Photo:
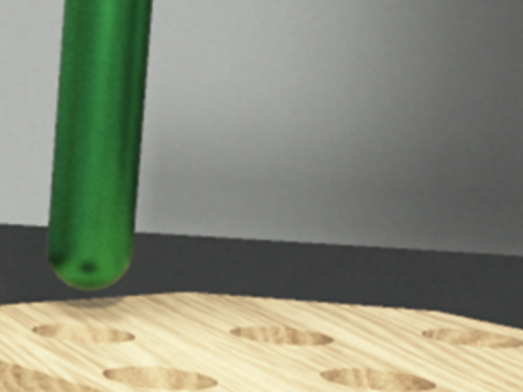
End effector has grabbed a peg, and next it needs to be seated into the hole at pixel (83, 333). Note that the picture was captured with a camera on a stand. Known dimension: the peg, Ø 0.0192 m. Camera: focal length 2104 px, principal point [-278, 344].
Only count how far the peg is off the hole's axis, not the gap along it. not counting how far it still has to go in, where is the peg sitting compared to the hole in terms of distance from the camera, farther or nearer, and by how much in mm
farther, 23.3 mm
